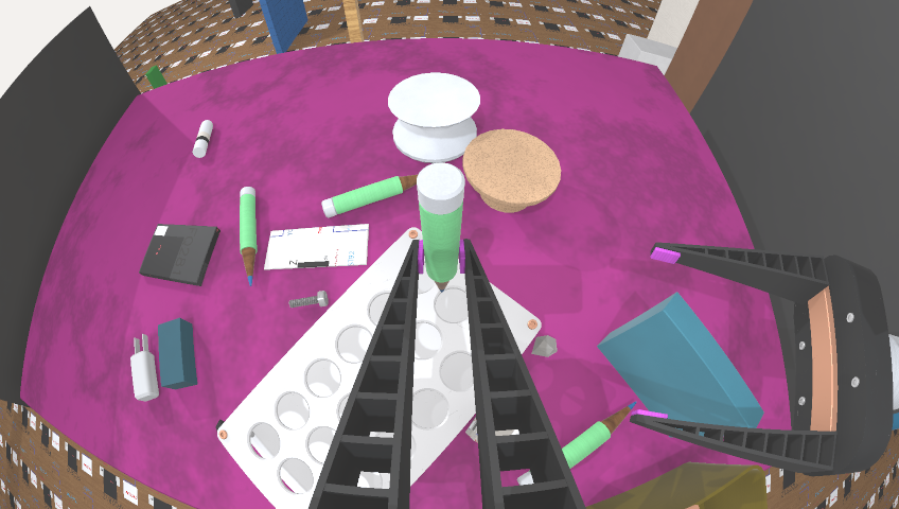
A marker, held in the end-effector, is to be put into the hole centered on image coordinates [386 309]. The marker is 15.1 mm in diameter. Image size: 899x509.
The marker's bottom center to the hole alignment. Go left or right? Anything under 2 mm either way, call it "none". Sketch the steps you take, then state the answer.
Bottom at x=441, y=291, hole at x=386, y=309
Gap along the axis ≈ 11.3 mm
Pushed straight in, it lands at x=442, y=297
Its miss has a component of 56.7 px right
Scale that way ≈ 1.67 px/mm
Offset = 56.7 / 1.67 = 34.0 mm
Answer: left
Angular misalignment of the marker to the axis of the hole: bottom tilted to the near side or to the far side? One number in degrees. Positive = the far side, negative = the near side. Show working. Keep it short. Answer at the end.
Bottom at x=441, y=291
50 mm back along its center line: x=441, y=251
If it were straight, that would be at x=441, y=251
The difference has a component of 0.0 px to the near side
At about 2.07 px/mm, that's 0.0 / 2.07 = 0.0 mm
Its tail end leans asin(0.0 / 50) = 0° that way
Answer: 0
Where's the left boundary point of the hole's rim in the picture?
x=369, y=313
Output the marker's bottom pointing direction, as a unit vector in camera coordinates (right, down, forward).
[-0.02, 0.45, 0.90]
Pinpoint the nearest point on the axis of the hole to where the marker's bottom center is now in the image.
x=383, y=303
